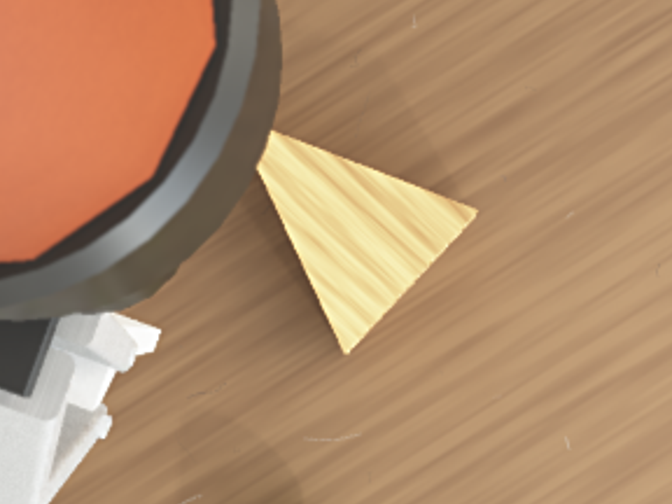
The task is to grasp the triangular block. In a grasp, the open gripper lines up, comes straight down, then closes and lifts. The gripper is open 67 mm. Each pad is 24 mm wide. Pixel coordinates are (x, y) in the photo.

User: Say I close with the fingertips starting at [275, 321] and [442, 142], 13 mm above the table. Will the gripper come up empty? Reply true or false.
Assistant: false
